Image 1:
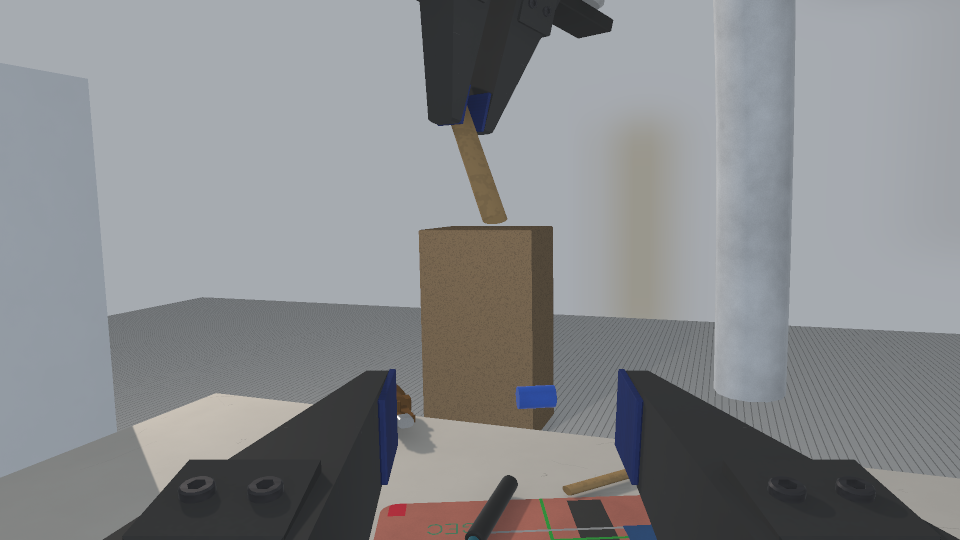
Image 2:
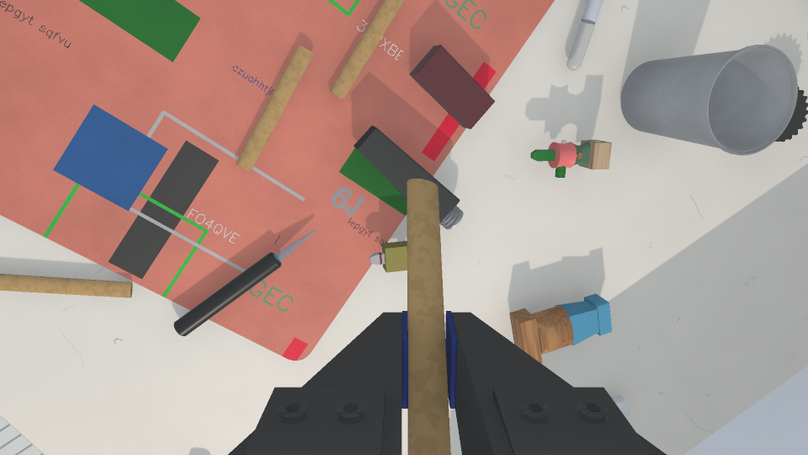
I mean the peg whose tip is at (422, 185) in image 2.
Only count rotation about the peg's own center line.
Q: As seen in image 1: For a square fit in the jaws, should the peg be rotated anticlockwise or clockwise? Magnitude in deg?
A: 21.0° clockwise

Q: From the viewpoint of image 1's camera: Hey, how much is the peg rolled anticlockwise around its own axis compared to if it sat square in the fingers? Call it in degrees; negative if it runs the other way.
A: 21.0

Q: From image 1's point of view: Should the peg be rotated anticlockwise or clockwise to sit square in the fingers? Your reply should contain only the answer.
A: Clockwise
